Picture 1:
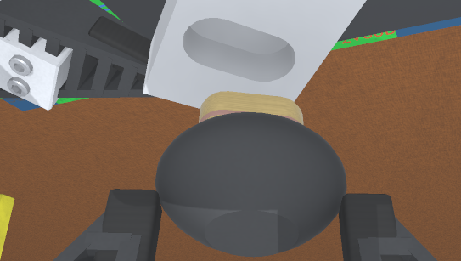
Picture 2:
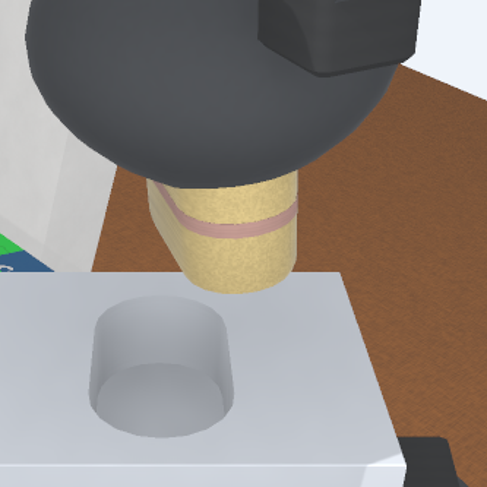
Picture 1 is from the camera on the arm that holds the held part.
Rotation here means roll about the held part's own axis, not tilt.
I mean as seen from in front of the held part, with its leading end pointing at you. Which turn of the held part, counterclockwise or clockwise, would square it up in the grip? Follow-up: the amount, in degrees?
7° clockwise
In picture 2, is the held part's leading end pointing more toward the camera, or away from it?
away
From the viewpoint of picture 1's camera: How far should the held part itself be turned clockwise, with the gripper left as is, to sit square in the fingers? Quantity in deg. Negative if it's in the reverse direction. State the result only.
-7
